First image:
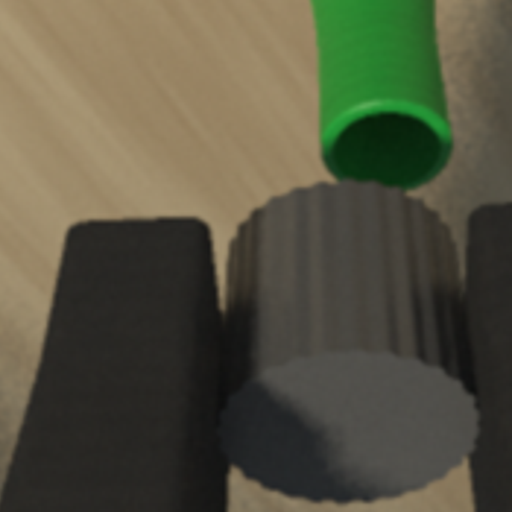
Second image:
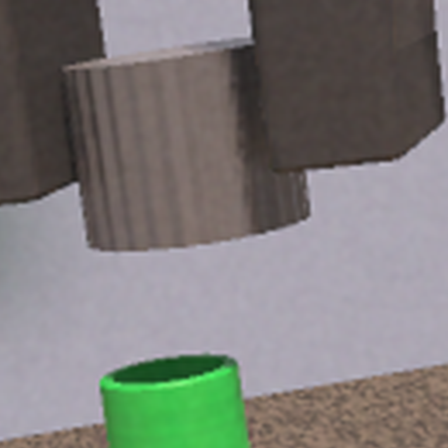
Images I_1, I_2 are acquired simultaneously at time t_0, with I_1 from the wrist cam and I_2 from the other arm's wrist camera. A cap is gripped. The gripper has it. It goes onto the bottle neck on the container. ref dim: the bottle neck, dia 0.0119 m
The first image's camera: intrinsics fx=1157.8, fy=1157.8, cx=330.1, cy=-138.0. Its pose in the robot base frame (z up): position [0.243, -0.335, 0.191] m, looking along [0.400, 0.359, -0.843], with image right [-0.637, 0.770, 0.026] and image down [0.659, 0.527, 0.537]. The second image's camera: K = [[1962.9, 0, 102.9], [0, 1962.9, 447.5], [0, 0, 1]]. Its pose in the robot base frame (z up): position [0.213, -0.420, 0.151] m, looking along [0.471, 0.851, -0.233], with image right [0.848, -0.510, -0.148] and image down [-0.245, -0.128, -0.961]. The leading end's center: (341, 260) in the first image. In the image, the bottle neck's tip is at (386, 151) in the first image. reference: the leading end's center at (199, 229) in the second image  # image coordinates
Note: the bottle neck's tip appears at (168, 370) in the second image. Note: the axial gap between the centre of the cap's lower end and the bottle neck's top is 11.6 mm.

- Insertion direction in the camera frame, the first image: [-0.03, -0.54, 0.84]
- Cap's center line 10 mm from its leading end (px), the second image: (182, 108)
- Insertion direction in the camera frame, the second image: [0.15, 0.96, 0.23]
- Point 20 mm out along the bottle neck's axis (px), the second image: (134, 134)
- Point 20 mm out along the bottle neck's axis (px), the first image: (404, 351)
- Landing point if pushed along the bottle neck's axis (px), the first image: (337, 152)
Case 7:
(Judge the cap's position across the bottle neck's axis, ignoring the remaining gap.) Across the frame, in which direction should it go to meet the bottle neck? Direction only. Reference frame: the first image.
right
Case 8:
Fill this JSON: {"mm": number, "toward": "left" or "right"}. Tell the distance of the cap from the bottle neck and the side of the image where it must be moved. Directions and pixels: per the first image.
{"mm": 4.4, "toward": "right"}
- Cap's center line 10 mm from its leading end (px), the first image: (346, 372)
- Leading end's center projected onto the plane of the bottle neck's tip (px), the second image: (217, 366)
